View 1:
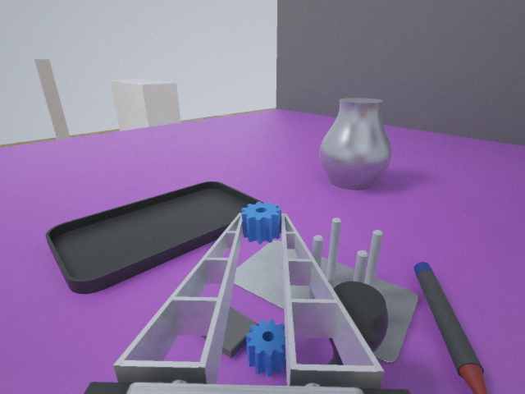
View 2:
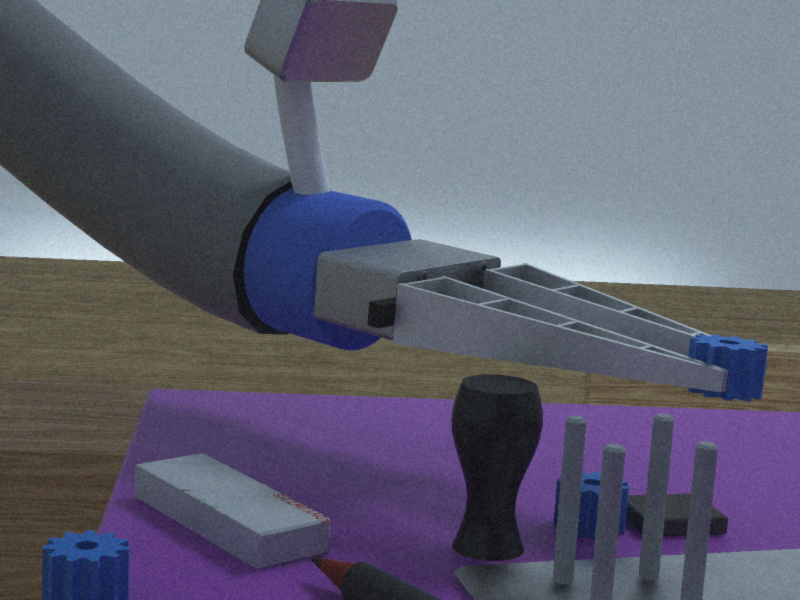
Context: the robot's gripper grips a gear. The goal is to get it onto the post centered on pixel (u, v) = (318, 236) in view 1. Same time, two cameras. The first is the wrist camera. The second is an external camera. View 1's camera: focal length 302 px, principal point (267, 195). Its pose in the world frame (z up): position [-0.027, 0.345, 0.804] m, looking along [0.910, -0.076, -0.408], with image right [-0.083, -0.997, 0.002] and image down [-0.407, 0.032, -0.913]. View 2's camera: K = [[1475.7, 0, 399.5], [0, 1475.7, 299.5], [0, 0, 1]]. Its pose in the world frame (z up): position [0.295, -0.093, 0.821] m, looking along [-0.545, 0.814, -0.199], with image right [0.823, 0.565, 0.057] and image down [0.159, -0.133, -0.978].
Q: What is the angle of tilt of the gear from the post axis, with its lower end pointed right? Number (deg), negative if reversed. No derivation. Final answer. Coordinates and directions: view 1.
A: 2
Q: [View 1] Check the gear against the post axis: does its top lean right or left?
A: Left
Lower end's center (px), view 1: (262, 233)
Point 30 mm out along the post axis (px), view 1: (322, 191)
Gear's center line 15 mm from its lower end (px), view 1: (261, 211)
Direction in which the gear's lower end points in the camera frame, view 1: [0.04, 0.91, 0.41]
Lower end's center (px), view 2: (723, 391)
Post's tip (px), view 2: (664, 415)
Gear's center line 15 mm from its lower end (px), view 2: (729, 344)
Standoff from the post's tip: 0.16 cm
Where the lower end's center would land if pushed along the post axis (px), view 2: (722, 396)
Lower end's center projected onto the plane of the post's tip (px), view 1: (262, 235)
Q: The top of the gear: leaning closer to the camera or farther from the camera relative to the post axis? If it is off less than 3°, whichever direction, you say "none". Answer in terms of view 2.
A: none
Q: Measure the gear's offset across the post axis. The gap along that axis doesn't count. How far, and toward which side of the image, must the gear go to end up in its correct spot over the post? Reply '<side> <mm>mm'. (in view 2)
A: left 16.8mm
